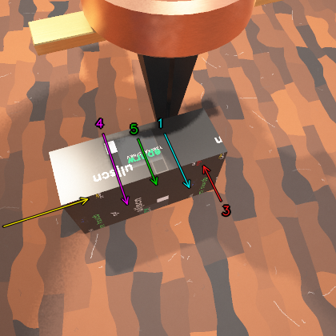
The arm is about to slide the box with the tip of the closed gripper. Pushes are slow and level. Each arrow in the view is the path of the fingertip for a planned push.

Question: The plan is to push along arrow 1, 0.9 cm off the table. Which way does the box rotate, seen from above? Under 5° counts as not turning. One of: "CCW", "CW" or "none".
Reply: CW

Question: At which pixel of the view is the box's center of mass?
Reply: (141, 173)

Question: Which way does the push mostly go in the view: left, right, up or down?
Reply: down

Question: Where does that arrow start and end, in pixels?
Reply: From (164, 133) to (189, 187)
